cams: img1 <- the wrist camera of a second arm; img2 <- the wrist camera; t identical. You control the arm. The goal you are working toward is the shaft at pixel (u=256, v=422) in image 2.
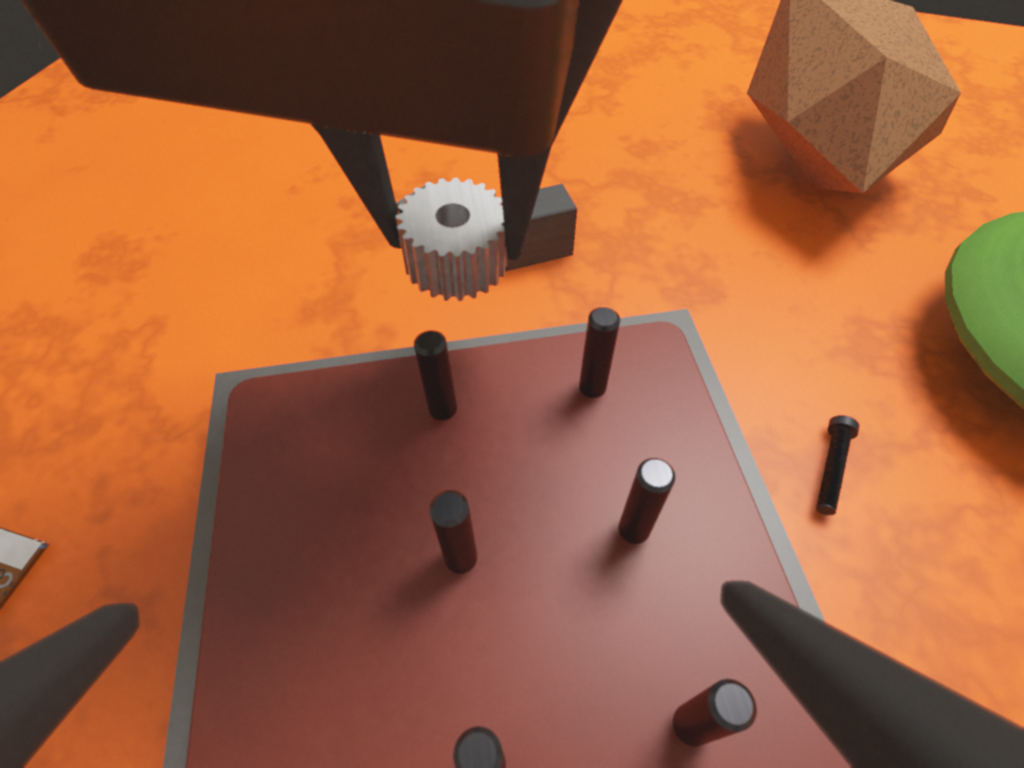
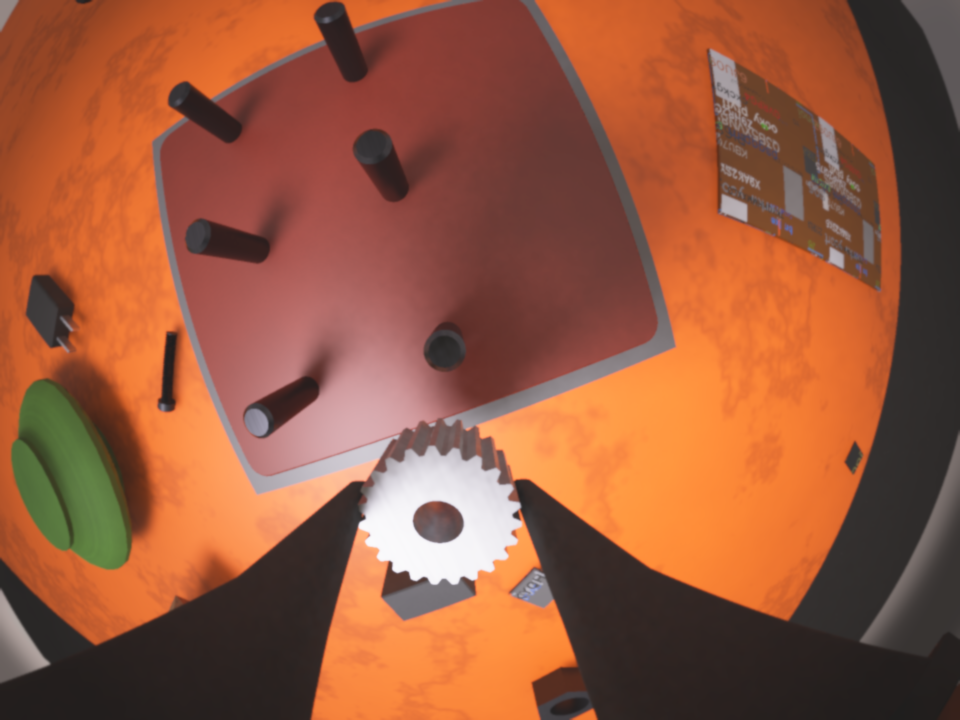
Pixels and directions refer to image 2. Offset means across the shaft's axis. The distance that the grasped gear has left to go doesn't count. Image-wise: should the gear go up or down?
Up

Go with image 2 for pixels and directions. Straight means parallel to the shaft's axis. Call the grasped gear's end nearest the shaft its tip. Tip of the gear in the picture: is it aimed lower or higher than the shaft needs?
lower

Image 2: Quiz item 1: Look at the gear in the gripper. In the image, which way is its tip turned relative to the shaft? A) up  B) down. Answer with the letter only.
B

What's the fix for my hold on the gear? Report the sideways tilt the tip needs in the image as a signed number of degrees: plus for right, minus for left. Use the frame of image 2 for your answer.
-3°
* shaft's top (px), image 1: [604, 316]
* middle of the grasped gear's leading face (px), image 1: [456, 261]
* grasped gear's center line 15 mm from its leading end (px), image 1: [453, 221]
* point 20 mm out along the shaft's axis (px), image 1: [614, 260]
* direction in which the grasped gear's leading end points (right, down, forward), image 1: [-0.03, 0.53, 0.85]
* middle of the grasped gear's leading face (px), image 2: [444, 481]
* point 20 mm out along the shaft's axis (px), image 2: [207, 454]
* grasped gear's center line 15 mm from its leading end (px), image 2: [439, 516]
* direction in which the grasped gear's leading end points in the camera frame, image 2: [-0.02, -0.12, 0.99]
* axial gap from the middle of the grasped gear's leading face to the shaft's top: 1.0 mm
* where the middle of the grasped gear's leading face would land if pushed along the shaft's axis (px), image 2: [444, 479]
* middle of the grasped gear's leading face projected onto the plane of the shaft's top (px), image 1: [456, 264]

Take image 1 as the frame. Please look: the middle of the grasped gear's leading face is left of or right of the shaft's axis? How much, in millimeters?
left, 40.8 mm

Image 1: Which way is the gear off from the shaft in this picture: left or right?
left
